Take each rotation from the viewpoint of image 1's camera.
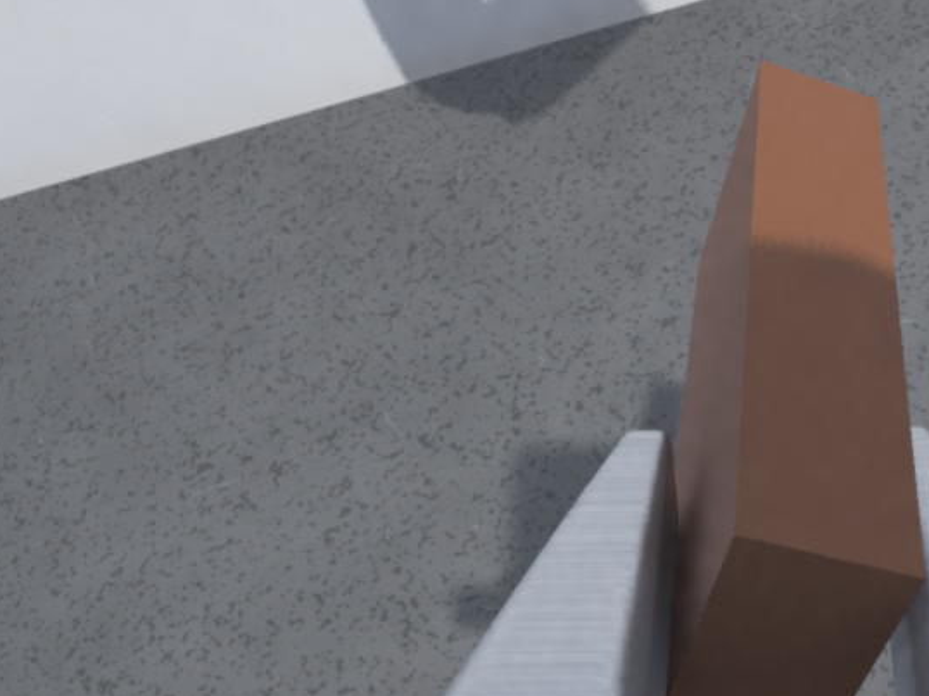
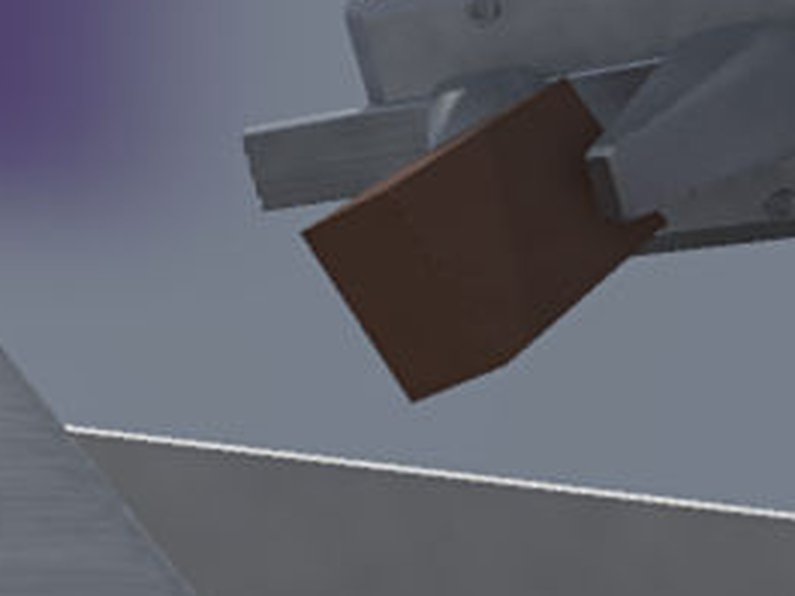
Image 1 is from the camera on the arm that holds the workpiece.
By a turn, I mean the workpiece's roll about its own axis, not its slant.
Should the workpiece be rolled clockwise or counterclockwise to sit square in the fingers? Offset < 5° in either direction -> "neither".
Counterclockwise
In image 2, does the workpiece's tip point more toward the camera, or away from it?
Toward
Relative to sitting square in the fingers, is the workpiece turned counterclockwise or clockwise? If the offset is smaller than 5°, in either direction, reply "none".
Clockwise
